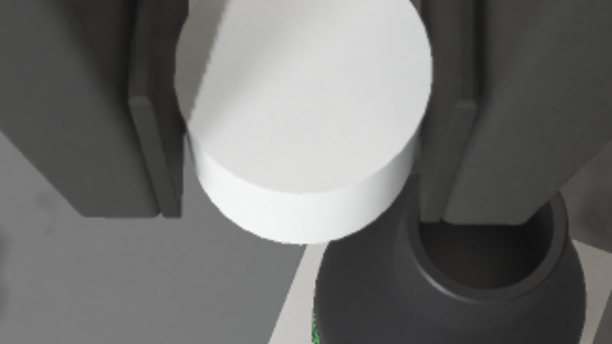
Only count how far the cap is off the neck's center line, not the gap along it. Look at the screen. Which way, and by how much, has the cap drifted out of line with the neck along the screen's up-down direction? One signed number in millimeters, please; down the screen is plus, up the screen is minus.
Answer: -3.4 mm
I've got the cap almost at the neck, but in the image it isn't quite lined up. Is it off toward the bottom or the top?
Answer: top
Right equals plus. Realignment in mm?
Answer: 16.4 mm
